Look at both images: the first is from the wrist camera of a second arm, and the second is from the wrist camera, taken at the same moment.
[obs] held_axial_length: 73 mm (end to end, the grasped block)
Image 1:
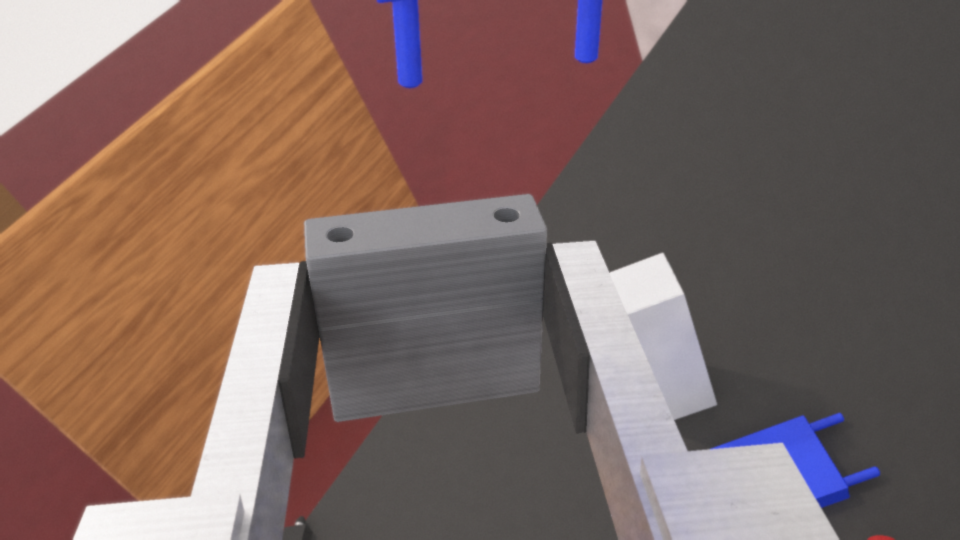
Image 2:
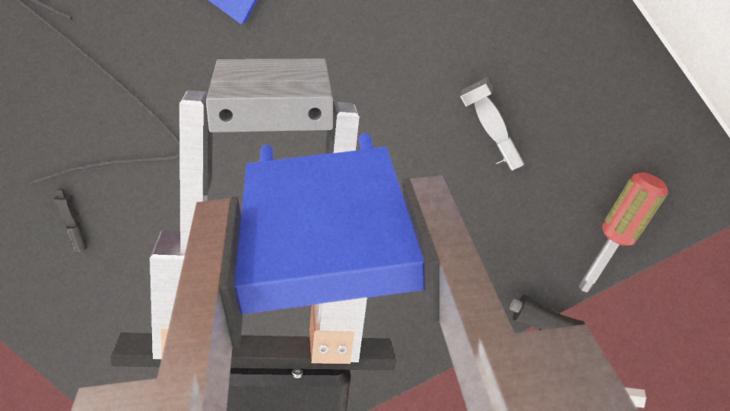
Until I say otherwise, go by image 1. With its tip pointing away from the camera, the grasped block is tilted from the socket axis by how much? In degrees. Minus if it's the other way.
0
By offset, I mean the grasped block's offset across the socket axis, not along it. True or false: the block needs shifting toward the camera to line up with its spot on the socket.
True
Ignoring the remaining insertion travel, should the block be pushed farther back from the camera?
No.
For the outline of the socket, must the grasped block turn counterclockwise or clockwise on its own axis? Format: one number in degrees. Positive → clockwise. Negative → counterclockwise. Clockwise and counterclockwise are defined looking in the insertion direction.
6
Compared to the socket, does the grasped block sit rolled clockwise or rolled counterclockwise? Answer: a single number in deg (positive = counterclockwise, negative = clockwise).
6
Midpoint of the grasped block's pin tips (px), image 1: [500, 71]
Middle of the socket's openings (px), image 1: [424, 223]
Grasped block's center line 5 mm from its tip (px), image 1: [500, 43]
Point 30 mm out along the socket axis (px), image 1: [415, 72]
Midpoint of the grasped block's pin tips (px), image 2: [316, 143]
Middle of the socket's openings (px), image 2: [270, 114]
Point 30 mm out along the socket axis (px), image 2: [269, 152]
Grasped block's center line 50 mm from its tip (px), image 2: [325, 230]
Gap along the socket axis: 27.9 mm
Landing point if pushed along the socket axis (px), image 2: [312, 109]
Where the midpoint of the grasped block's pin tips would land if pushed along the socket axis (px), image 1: [499, 209]
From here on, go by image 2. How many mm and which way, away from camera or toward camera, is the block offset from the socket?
1.6 mm toward the camera.
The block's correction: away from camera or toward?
Away from the camera.
